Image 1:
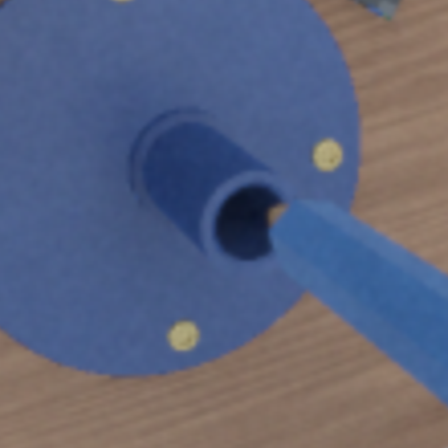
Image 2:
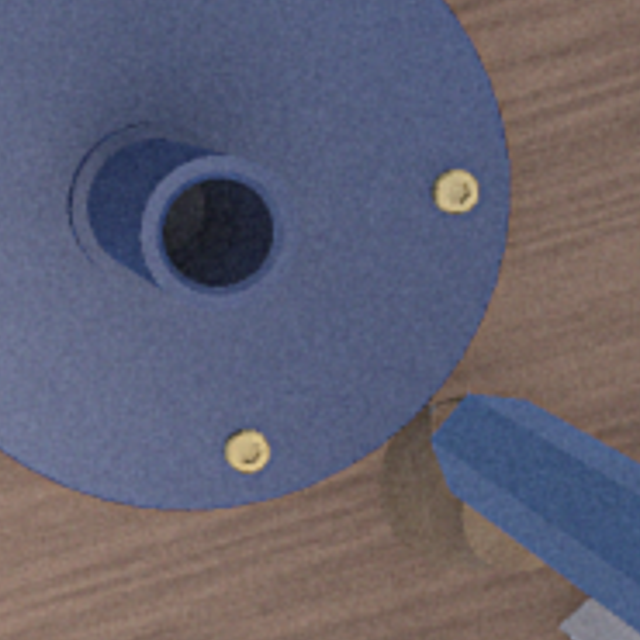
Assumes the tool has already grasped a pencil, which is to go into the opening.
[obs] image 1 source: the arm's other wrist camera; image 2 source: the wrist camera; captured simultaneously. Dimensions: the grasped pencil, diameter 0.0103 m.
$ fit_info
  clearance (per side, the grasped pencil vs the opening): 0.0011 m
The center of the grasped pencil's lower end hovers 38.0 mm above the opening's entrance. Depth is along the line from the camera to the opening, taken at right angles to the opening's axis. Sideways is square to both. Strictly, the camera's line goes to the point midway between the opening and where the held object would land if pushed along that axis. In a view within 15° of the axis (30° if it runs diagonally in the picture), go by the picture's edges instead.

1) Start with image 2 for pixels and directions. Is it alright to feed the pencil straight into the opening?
No. Move the pencil 7 mm toward the top of the picture and 16 mm nearer to the camera. Then push it straight in.
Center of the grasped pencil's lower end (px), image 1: (272, 211)
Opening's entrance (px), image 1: (253, 224)
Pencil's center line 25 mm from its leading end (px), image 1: (341, 260)
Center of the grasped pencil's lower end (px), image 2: (434, 411)
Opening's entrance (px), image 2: (219, 233)
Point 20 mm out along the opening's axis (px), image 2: (265, 252)
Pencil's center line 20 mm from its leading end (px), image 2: (519, 466)
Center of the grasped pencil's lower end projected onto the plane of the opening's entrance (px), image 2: (319, 347)
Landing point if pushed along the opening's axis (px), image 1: (190, 146)
